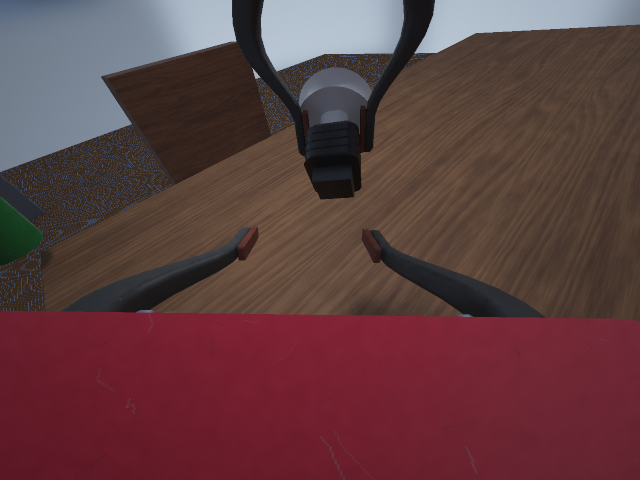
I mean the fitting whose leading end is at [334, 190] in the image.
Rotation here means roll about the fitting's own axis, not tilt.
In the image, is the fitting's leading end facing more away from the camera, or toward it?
Toward
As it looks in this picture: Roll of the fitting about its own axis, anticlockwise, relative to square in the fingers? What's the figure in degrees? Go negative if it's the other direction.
5
